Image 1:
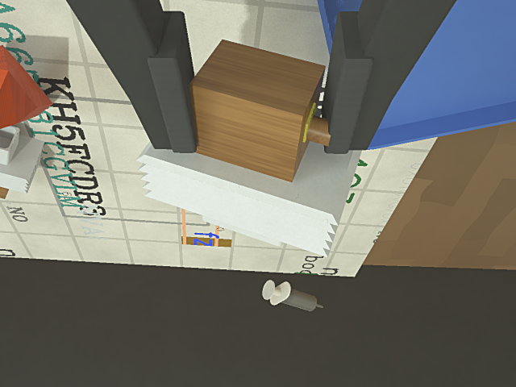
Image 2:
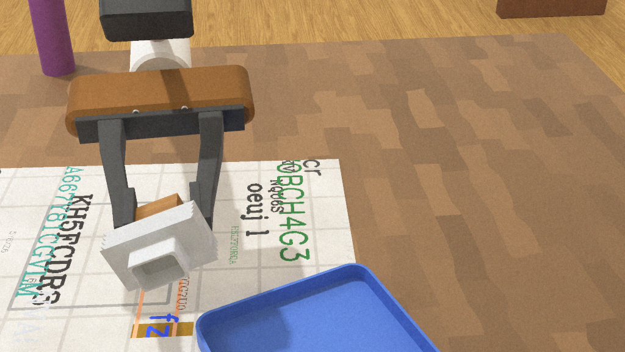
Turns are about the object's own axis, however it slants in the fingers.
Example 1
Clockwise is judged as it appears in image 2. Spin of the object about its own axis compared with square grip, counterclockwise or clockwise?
Counterclockwise
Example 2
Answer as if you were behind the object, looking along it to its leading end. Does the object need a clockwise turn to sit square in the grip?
No
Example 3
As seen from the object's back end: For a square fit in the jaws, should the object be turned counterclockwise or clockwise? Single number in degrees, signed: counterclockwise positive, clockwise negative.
20
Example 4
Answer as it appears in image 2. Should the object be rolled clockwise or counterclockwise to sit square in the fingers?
Clockwise
